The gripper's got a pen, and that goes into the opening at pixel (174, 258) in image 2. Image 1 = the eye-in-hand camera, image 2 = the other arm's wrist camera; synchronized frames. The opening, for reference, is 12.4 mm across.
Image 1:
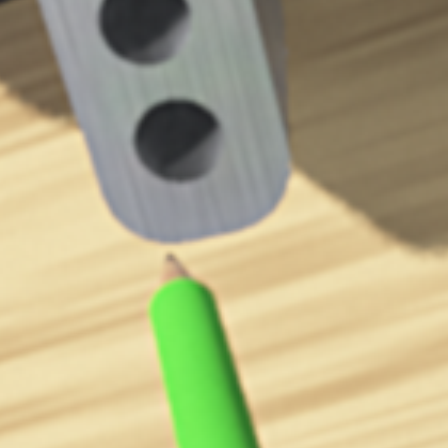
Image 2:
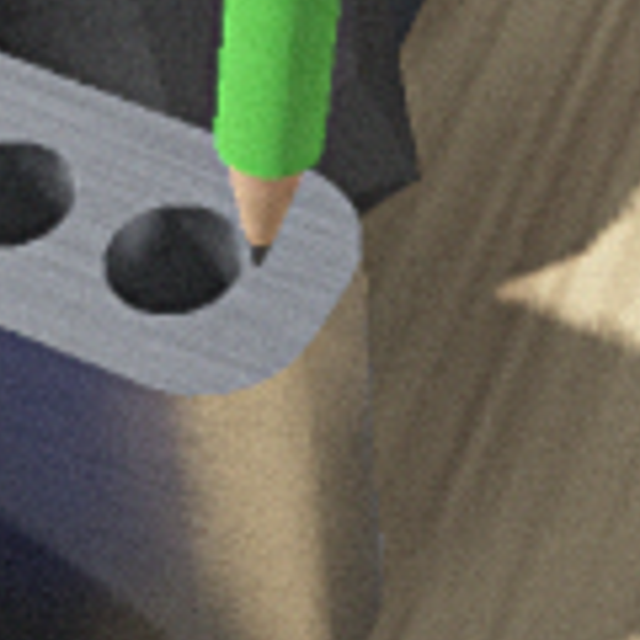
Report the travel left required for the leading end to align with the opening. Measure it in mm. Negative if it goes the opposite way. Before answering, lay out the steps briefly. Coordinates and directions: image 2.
Leading end at (258, 263), opening at (174, 258)
Gap along the axis ≈ 10.3 mm
Pushed straight in, it lands at (265, 334)
Its miss has a component of 81.2 px right
Scale that way ≈ 11.58 px/mm
Offset = 81.2 / 11.58 = 7.0 mm
Answer: 7.0

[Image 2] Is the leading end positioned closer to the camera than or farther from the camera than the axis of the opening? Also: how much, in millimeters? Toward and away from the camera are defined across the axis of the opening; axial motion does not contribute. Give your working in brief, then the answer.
Image 2: leading end at (258, 263), opening at (174, 258)
Image 1: leading end at (169, 255), opening at (178, 141)
Let g be the gap along the axis, d the offset away from image 2's camera, and s the offset to the right in image 2
s ≈ 7.0 mm
In image 2 it looks -1.6 mm out along the axis: 0.61 g + 0.79 d - 0.02 s = -1.6
In image 1 it looks 15.0 mm out along the axis: 0.4 g - 0.78 d + 0.49 s = 15.0
Solving: g = 10.1 mm, d = -9.7 mm
Answer: Closer, 9.7 mm

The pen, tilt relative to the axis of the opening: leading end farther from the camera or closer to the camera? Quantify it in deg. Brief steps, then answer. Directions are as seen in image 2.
Leading end at (258, 263)
20 mm back along its center line: (274, 88)
If it were straight, that would be at (241, 111)
The difference has a component of 21.2 px farther from the camera
At about 9.55 px/mm, that's 21.2 / 9.55 = 2.2 mm
Its back end leans asin(2.2 / 20) = 6° that way, so its leading end points closer to the camera
Answer: Closer, 6 degrees

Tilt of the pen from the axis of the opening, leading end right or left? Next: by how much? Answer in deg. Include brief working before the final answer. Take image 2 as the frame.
Leading end at (258, 263)
20 mm back along its center line: (274, 88)
If it were straight, that would be at (241, 111)
The difference has a component of 36.9 px right
At about 12.82 px/mm, that's 36.9 / 12.82 = 2.9 mm
Its back end leans asin(2.9 / 20) = 8° that way, so its leading end points left
Answer: Left, 8 degrees
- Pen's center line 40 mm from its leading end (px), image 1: (214, 431)
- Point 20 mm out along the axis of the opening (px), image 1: (169, 205)
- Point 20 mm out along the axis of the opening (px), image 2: (152, 114)
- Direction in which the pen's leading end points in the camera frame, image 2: [-0.18, 0.78, 0.60]
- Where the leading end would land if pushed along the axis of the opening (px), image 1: (173, 220)

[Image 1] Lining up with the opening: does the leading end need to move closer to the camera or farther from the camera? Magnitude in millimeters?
Closer, 11.9 mm
